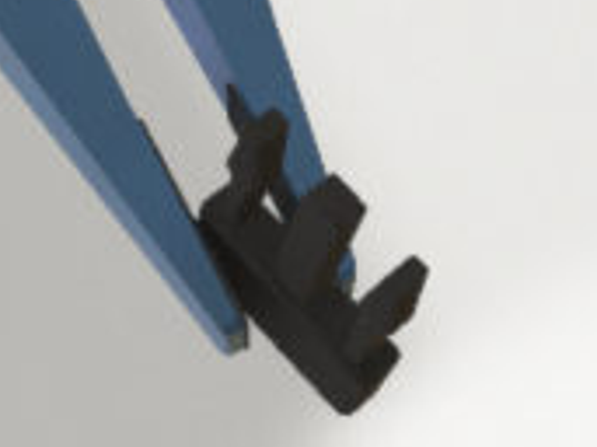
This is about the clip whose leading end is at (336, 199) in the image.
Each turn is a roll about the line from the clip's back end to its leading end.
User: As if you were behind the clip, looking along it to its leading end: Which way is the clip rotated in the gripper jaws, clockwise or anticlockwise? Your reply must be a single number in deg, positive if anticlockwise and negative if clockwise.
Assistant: -15.3
